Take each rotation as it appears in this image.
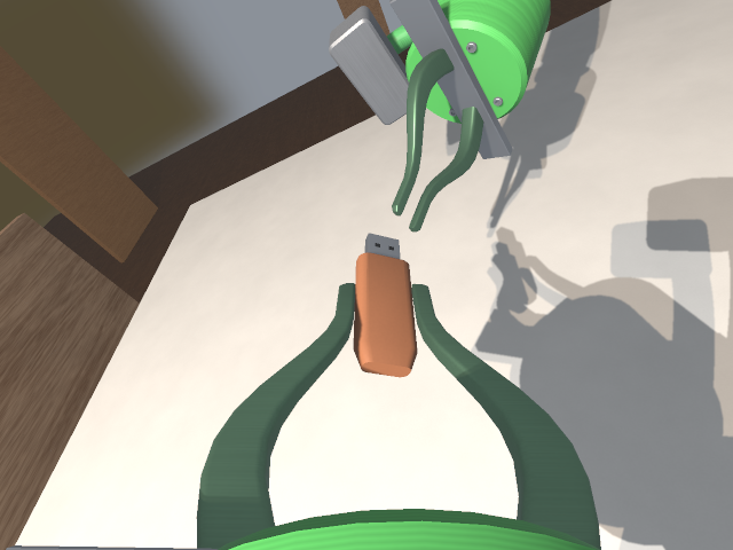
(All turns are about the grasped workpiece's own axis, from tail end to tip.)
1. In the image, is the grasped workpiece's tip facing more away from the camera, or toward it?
Away
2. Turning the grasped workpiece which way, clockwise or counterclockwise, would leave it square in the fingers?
Counterclockwise
